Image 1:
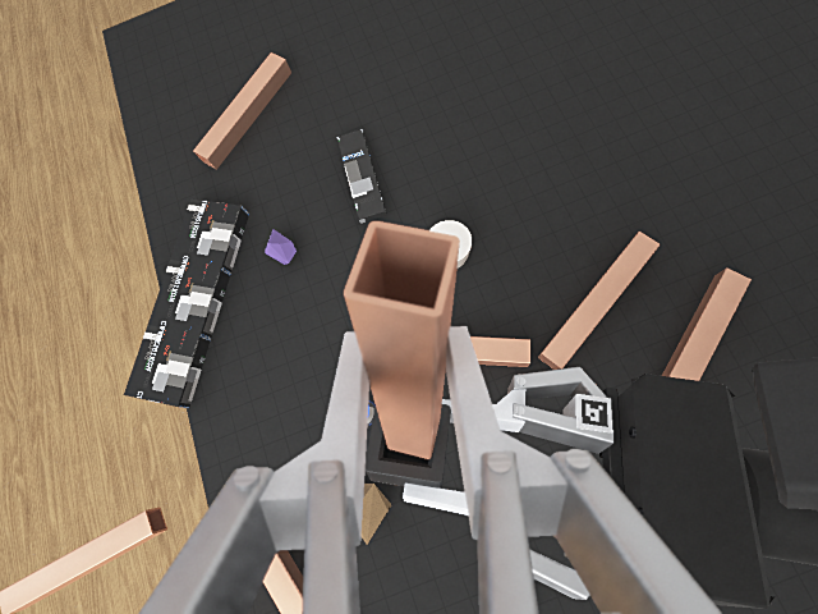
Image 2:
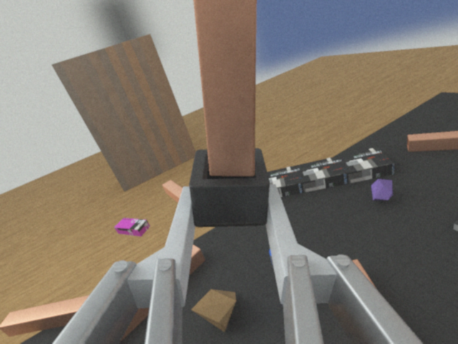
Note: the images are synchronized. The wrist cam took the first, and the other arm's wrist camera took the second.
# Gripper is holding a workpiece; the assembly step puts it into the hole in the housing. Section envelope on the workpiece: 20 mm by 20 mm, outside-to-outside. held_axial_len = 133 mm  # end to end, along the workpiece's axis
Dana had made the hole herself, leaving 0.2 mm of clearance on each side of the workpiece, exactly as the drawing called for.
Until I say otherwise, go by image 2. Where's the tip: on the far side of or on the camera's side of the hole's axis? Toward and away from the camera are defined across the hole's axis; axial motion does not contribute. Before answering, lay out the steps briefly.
Image 2: tip at [233, 164], hole at [228, 164]
Image 1: tip at [414, 432], hole at [408, 436]
Let g be the gap along the axis, d the offset away from image 2's camera, and s the offset to the right in image 2
s ≈ 2.1 mm
In image 2 it looks 0.3 mm out along the axis: 0.86 g + 0.51 d = 0.3
In image 1 it looks 2.6 mm across the axis (right is positive): -0.97 d + 0.26 s = 2.6
Solving: g = 1.6 mm, d = -2.1 mm
Final answer: camera's side

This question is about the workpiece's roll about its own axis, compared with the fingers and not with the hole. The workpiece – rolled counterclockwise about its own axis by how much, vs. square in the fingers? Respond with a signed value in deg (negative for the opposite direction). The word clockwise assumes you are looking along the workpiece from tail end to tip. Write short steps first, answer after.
Across its tip, its midline runs from [212, 164] to [254, 164]
Square in the fingers, that would run from [212, 167] to [253, 161]
So it's rolled about 17° clockwise
Final answer: -17

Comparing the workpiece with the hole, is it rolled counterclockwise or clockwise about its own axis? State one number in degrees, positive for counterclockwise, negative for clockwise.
-6

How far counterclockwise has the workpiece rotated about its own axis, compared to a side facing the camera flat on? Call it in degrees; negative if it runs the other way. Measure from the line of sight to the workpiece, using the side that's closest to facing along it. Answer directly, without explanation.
-5

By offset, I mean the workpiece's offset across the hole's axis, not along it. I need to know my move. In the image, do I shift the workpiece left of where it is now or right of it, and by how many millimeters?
Left of it, 2.1 mm

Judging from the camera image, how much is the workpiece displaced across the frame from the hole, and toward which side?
2.1 mm toward the right
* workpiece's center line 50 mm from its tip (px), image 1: [411, 396]
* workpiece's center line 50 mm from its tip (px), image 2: [229, 47]
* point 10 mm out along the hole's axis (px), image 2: [228, 146]
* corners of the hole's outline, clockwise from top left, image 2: [208, 155], [248, 154], [252, 175], [206, 177]
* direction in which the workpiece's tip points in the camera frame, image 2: [0.04, 0.85, 0.53]
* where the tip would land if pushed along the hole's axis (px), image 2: [233, 167]
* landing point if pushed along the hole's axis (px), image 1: [414, 433]

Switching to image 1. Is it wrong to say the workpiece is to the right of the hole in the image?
No

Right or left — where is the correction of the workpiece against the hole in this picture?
Left
